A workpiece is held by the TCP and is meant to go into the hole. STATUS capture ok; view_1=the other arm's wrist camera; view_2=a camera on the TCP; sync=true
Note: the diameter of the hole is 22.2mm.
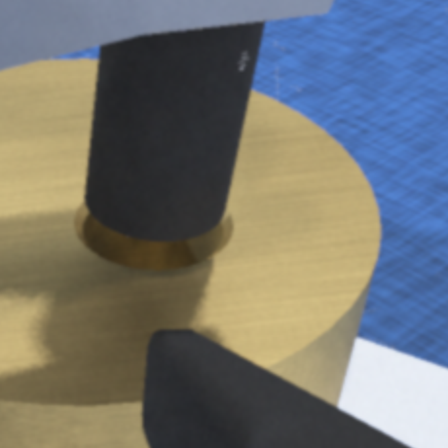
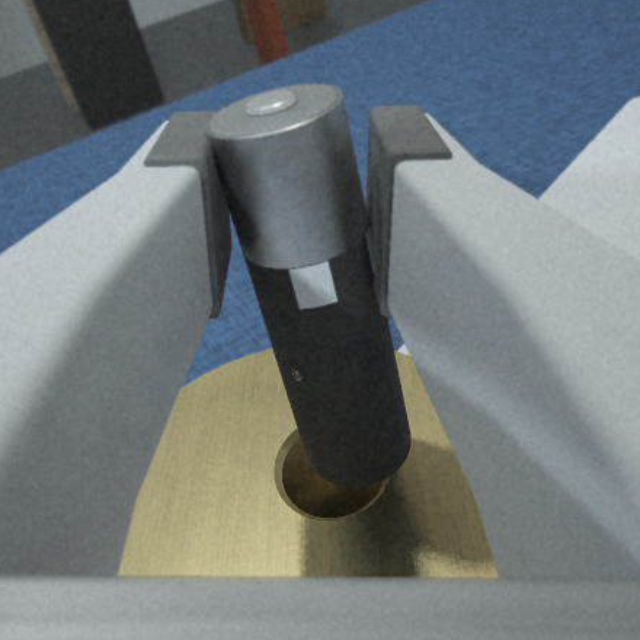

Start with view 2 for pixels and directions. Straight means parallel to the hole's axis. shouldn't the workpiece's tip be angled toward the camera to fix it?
no
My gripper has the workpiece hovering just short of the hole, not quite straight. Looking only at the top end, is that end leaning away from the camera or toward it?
Away from the camera.
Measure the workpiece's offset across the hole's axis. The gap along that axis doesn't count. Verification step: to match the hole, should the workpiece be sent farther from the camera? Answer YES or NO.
YES
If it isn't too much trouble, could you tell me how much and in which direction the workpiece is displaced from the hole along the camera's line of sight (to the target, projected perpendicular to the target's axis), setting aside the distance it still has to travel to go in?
3.5 mm toward the camera
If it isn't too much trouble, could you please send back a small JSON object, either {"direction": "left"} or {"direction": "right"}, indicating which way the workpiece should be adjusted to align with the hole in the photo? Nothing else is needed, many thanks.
{"direction": "left"}
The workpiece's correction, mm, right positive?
-6.2 mm
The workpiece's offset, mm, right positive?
6.2 mm
